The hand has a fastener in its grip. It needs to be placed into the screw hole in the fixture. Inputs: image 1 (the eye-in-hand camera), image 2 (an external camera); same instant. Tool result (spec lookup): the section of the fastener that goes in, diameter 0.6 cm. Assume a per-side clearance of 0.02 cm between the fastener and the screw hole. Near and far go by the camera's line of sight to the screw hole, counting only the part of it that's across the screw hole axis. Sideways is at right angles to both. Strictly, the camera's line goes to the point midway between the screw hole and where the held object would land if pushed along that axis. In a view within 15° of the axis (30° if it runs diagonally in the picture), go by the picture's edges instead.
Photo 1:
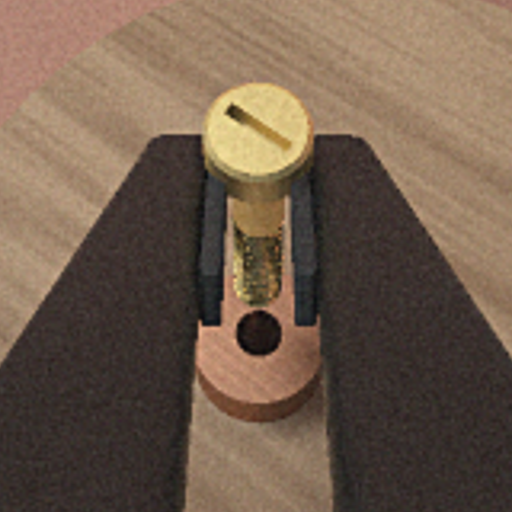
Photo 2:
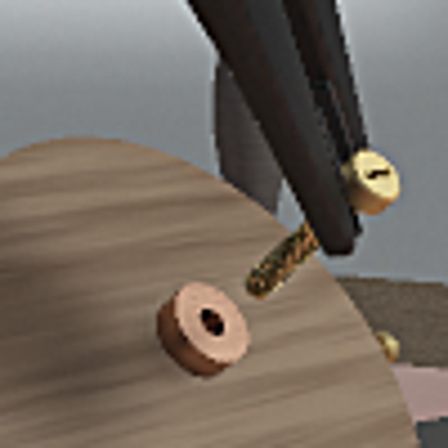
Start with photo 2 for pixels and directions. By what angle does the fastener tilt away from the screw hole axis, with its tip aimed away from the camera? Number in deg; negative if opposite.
+1
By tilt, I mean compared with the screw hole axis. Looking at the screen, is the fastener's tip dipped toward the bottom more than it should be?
Yes
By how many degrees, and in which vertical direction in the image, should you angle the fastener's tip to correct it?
3° up
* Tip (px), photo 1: (258, 285)
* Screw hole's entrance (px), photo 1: (258, 333)
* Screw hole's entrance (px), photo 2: (212, 322)
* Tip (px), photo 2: (254, 287)
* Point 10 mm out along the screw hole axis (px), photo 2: (242, 297)
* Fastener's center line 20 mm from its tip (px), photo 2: (315, 231)
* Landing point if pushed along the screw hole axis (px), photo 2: (212, 322)
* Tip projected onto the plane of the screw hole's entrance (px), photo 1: (258, 332)
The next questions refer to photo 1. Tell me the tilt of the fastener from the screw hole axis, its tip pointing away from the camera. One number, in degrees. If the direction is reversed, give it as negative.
+3
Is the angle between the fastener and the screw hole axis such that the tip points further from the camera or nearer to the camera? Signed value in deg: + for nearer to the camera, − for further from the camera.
-3
